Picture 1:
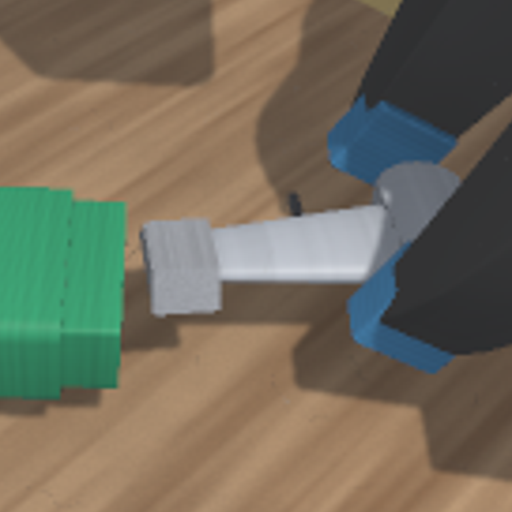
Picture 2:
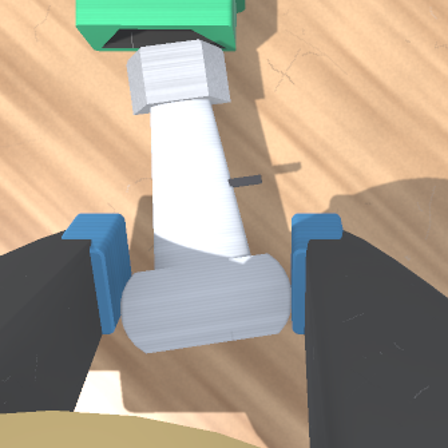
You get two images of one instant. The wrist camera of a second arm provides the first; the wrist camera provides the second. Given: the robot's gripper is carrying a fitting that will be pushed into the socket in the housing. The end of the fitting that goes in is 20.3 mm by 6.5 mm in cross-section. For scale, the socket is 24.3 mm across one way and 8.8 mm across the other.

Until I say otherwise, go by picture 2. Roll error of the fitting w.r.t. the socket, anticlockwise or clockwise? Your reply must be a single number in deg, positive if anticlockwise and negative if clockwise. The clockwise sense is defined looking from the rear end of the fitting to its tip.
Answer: -1

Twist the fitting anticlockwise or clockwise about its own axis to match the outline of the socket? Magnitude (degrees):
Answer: anticlockwise, 1°

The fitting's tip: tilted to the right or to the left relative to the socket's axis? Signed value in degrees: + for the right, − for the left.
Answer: -8

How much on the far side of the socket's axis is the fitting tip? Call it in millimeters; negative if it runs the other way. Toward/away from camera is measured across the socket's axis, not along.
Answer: -5.1

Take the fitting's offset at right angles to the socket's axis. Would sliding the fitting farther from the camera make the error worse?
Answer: No

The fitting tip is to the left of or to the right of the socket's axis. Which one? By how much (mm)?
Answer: right, 2.5 mm

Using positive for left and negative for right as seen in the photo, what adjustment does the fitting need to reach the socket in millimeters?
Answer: +2.5 mm
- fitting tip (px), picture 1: (146, 259)
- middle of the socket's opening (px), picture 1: (122, 292)
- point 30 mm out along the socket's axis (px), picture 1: (296, 297)
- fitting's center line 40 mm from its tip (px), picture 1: (370, 244)
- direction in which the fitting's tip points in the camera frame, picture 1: [-0.98, 0.04, -0.21]
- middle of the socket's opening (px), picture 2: (159, 39)
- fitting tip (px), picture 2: (172, 48)
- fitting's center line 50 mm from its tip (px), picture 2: (207, 293)
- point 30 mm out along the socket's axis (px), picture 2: (158, 181)
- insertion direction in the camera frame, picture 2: [0.00, -1.00, 0.04]
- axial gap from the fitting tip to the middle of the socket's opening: 3.8 mm
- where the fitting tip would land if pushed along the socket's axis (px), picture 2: (172, 30)
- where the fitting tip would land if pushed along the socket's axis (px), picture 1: (124, 259)
